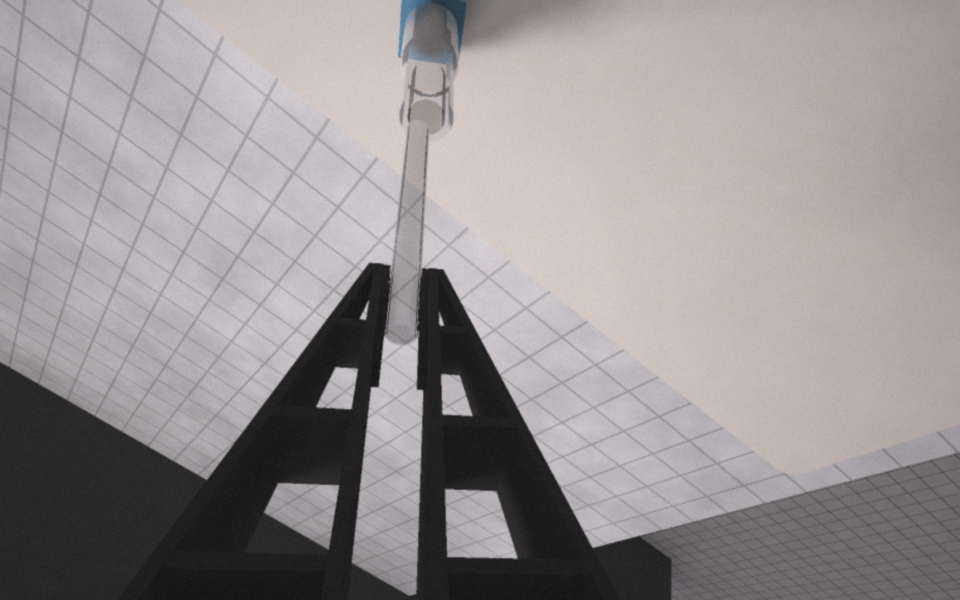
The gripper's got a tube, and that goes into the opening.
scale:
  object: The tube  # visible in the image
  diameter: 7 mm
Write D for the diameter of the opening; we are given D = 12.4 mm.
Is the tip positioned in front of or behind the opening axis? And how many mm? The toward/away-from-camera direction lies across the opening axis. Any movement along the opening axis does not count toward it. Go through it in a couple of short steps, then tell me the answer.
Tip at (418, 130), opening at (426, 117)
Gap along the axis ≈ 11.1 mm
Pushed straight in, it lands at (419, 113)
Its miss has a component of 3.8 px toward the viewer
Scale that way ≈ 2.87 px/mm
Offset = 3.8 / 2.87 = 1.3 mm
Answer: in front, 1.3 mm
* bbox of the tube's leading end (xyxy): [407, 119, 429, 140]
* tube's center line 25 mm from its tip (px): (414, 174)
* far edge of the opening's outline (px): (425, 134)
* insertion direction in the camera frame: [-0.04, -0.71, 0.70]
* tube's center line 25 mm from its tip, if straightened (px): (414, 174)
